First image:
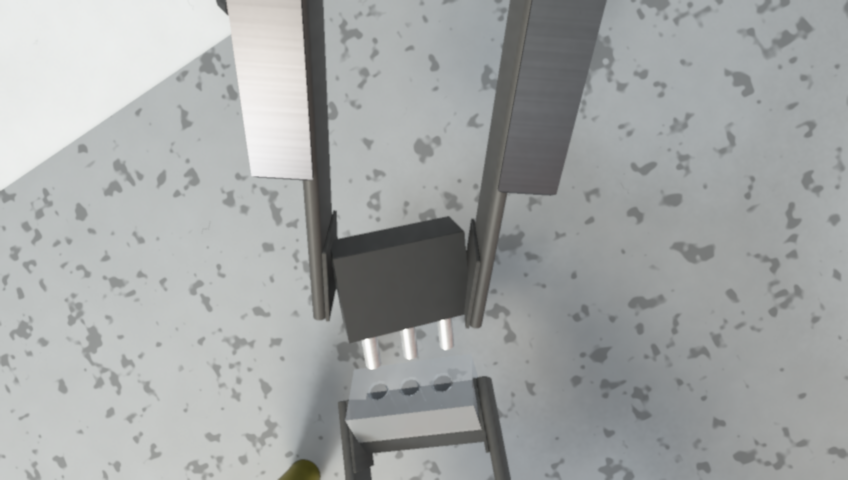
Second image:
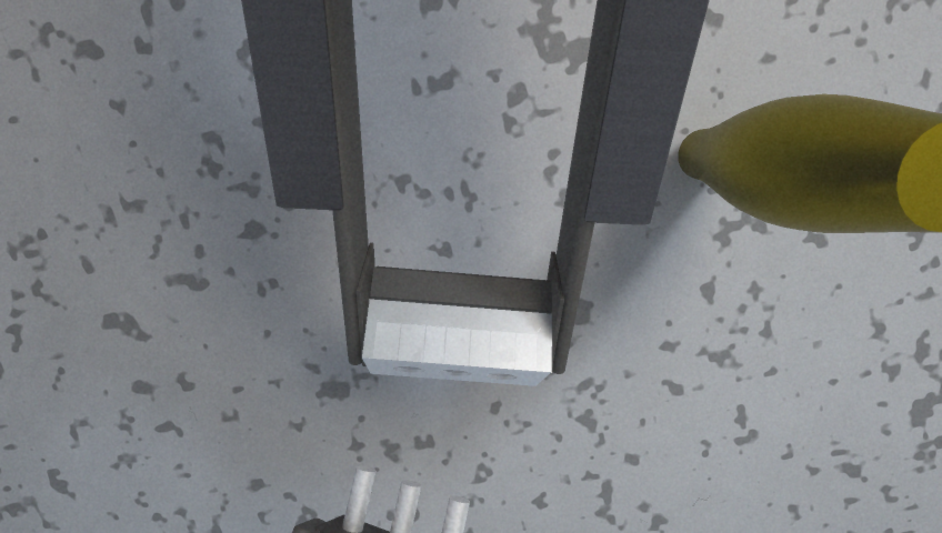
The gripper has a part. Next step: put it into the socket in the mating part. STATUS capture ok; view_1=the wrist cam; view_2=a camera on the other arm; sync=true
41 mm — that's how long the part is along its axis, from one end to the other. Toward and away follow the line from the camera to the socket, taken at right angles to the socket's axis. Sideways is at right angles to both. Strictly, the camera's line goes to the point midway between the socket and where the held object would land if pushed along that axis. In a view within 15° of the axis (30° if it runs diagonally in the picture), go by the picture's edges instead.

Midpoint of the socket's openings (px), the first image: (409, 386)
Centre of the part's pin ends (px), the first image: (411, 354)
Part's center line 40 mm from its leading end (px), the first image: (395, 239)
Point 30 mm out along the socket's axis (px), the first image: (385, 332)
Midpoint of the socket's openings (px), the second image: (455, 373)
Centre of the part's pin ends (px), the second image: (411, 483)
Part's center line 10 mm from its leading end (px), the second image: (401, 528)
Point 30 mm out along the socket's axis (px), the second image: (446, 497)
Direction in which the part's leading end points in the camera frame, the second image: [0.21, -0.97, 0.12]
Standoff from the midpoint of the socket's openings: 27.5 mm
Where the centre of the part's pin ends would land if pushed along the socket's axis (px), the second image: (422, 364)
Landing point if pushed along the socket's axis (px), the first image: (431, 404)
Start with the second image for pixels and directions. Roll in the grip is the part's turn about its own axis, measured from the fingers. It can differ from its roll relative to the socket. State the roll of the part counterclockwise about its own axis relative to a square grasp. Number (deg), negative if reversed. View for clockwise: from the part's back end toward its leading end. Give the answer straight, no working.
+16
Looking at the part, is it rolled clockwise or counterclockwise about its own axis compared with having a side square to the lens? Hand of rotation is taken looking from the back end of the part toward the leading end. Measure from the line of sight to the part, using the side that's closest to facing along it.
Counterclockwise
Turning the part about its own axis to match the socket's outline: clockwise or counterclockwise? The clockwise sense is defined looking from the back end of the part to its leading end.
Clockwise
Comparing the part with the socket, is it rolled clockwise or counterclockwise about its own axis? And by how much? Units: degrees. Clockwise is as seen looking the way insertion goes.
Counterclockwise, 21 degrees
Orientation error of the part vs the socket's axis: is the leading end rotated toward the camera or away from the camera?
Toward
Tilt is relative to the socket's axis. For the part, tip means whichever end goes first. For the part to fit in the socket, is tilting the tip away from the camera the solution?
Yes
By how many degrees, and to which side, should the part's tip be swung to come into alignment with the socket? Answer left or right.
8 degrees, left
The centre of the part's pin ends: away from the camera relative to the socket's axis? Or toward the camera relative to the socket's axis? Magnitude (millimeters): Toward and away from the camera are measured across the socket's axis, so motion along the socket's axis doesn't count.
Toward, 8.6 mm
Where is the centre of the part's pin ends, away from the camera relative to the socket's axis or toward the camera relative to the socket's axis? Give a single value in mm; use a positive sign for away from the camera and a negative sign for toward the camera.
-8.6
